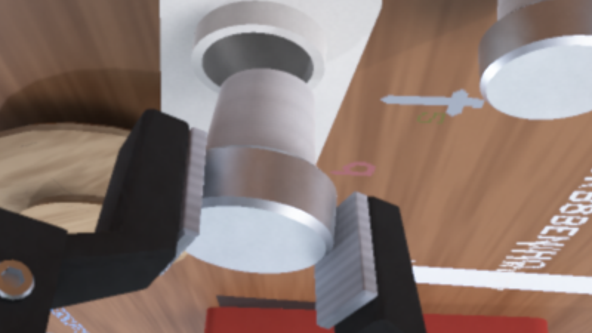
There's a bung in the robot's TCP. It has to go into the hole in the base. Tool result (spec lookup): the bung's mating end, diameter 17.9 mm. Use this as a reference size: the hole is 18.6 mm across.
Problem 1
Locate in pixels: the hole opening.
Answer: (257, 67)
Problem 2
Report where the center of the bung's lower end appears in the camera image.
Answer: (267, 98)
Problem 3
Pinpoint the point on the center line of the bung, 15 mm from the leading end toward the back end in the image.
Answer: (256, 177)
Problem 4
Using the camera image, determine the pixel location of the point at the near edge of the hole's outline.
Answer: (259, 32)
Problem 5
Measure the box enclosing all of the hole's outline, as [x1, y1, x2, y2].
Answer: [201, 32, 313, 97]
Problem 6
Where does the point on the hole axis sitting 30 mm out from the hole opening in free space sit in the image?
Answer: (241, 235)
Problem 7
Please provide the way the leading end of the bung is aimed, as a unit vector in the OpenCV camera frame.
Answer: [0.15, -0.88, 0.46]
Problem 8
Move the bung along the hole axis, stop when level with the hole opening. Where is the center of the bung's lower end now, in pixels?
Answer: (269, 74)
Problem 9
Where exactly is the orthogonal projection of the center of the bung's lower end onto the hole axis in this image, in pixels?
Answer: (255, 92)
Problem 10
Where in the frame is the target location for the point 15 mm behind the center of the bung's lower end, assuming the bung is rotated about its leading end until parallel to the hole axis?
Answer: (260, 180)
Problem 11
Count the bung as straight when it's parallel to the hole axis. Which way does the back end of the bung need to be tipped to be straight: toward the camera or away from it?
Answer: The back end needs to be tipped away from the camera.
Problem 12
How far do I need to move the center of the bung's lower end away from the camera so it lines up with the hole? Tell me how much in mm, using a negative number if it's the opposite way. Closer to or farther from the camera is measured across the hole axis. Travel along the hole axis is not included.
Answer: -1.7
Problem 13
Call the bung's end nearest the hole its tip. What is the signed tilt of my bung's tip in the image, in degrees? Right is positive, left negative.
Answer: 2°
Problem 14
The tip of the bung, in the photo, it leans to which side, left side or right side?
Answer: right
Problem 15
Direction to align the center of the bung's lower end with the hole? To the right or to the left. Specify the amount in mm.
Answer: 2.1 mm left
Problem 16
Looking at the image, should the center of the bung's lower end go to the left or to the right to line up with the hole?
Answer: Left
